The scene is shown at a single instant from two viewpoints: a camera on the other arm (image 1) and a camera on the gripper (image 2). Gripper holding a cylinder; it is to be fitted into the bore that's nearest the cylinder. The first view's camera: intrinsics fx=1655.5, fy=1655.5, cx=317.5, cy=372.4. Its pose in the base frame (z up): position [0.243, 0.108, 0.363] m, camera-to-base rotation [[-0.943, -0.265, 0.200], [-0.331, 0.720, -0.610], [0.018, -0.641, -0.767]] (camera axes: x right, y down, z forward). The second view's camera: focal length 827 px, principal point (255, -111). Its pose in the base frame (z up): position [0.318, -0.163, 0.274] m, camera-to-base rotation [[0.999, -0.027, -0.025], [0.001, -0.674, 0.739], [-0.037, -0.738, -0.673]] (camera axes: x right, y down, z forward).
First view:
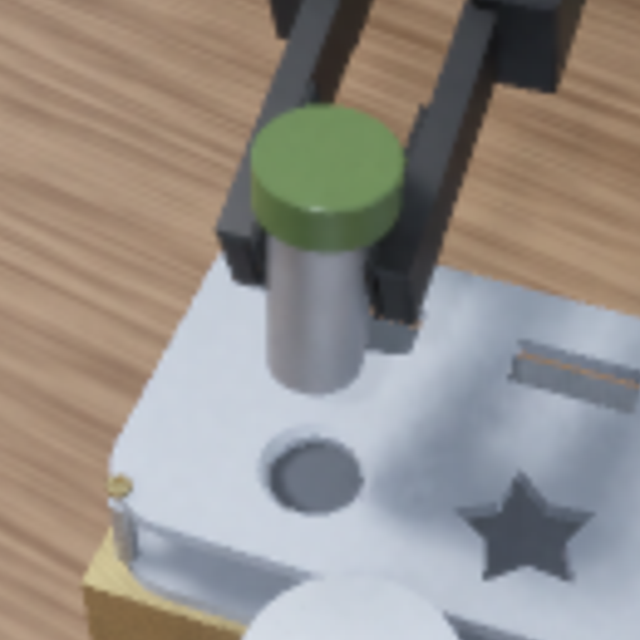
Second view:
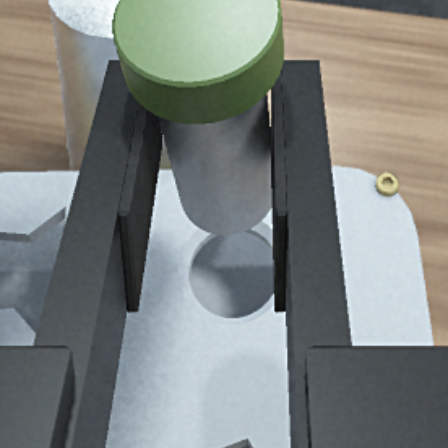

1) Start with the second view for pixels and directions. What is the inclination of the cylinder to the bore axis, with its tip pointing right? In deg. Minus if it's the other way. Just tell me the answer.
2
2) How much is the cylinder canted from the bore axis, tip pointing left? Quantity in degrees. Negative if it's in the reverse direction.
-2
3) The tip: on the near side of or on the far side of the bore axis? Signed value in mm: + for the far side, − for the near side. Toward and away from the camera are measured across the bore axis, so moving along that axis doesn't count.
-0.2
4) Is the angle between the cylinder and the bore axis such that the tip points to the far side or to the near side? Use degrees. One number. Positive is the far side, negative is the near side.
-1
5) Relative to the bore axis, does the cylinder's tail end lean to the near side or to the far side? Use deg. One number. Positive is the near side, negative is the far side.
-1
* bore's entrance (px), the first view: (315, 469)
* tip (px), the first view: (314, 356)
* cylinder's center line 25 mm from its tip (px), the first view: (320, 267)
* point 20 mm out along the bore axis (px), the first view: (317, 408)
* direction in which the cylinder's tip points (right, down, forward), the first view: [-0.05, 0.63, 0.78]
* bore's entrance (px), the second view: (233, 266)
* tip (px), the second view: (227, 187)
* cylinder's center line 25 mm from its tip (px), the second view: (214, 114)
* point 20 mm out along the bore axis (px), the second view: (227, 224)
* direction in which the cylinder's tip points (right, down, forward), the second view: [0.07, 0.74, 0.67]
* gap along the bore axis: 35.1 mm
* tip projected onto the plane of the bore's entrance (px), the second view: (237, 266)
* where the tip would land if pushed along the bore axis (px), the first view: (311, 467)
